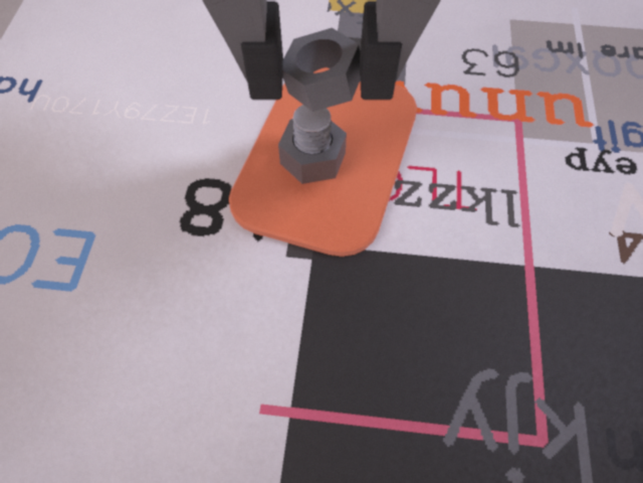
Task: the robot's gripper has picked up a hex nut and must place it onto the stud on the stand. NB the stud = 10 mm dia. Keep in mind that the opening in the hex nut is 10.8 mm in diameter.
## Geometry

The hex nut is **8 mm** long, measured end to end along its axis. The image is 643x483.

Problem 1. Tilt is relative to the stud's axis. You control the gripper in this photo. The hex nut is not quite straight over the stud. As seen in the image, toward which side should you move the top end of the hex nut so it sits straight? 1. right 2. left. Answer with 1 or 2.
1
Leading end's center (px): (326, 83)
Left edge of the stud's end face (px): (293, 116)
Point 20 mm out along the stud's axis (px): (310, 53)
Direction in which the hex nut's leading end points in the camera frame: [0.20, 0.51, 0.84]
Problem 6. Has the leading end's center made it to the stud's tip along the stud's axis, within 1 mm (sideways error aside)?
No
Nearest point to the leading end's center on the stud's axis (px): (311, 83)
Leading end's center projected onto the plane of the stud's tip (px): (325, 116)
